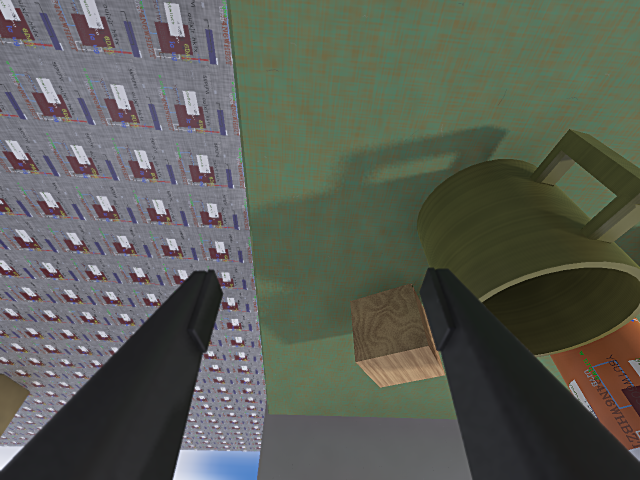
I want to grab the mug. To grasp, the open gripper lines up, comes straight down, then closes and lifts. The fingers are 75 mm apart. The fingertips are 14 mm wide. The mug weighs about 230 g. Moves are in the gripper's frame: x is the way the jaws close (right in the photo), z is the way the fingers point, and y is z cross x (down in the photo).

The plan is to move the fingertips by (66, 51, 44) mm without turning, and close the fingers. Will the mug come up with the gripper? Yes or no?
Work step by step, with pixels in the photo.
Open fingertips: (369, 275) and (497, 274)
Their height above the table: 51 mm
Way in: clear.
The fingers overlap it by 32 mm from their tips.
Width at the pads: 3 mm
Once gripped, the pads press on it head-on.
Weight: about 230 g
Center of mass: (507, 244), 44 mm horizontally from the middle of where it's gripped
The pads can hold that.
Answer: Yes
